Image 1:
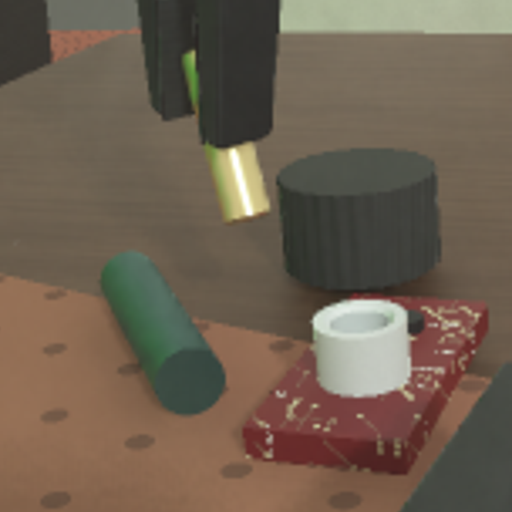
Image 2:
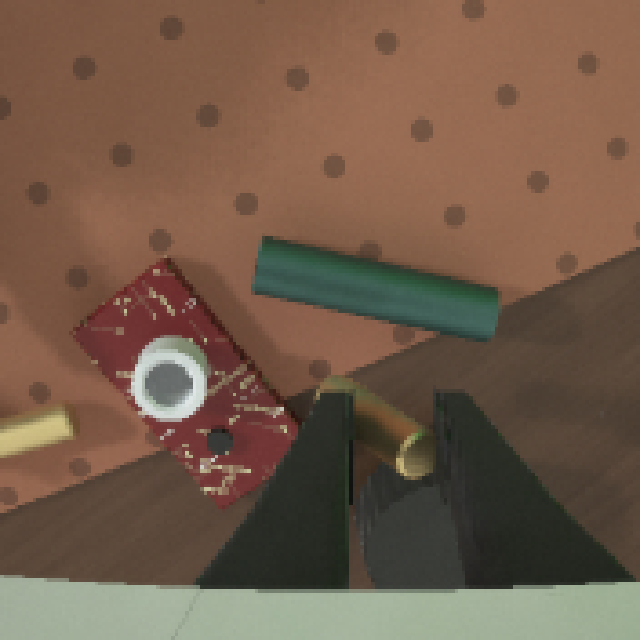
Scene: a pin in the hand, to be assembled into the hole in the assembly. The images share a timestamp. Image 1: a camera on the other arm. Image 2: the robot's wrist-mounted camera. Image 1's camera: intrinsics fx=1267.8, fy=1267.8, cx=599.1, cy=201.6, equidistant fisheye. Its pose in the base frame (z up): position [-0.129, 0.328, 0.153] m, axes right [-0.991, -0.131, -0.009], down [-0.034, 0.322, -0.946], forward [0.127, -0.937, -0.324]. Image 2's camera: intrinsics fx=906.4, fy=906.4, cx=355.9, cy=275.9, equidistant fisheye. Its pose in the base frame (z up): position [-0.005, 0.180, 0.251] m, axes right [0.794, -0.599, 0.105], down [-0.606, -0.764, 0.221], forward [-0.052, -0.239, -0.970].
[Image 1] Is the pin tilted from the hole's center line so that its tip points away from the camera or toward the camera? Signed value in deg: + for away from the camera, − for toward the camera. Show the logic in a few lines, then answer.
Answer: If it were straight, the pin would be seen about 71° from end-on
It's seen about 92° from end-on
Its back end leans 92 - 71 = 21° away from the camera, so its tip points toward the camera
Answer: -21
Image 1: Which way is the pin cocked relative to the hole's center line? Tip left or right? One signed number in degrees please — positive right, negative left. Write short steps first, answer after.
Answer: Tip at (248, 220)
10 mm back along its center line: (234, 169)
If it were straight, that would be at (243, 169)
The difference has a component of 9.3 px left
At about 5.23 px/mm, that's 9.3 / 5.23 = 1.8 mm
Its back end leans asin(1.8 / 10) = 10° that way, so its tip points right
Answer: 10
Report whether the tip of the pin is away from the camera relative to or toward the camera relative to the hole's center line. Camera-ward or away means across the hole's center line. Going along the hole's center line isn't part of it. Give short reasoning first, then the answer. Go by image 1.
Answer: Image 1: tip at (248, 220), hole at (359, 318)
Image 2: tip at (333, 395), hole at (168, 386)
Let g be the gap along the axis, d the offset away from image 1's camera, and s the offset to the right in image 1
s ≈ -18.3 mm
In image 1 it looks 20.2 mm out along the axis: 0.92 g + 0.4 d + 0.02 s = 20.2
In image 2 it looks 33.5 mm across the axis (right is positive): 0.98 d - 0.22 s = 33.5
Solving: g = 9.3 mm, d = 30.1 mm
Answer: away
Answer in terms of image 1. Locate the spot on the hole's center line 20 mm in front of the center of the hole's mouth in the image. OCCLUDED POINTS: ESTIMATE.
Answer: (350, 208)
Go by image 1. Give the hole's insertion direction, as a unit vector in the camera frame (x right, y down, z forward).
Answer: [0.01, 0.95, 0.32]
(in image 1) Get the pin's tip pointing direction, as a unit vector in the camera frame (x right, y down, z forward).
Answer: [0.27, 0.96, 0.03]
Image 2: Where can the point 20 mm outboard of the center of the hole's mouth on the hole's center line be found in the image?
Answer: (159, 420)
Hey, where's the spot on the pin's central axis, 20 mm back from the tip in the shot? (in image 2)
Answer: (382, 429)
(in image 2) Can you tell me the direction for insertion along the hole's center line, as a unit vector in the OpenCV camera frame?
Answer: [-0.10, -0.22, 0.97]
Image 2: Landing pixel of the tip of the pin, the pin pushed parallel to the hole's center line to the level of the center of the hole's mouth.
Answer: (330, 380)
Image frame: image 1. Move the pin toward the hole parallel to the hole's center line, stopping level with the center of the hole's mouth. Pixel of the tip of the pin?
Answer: (253, 265)
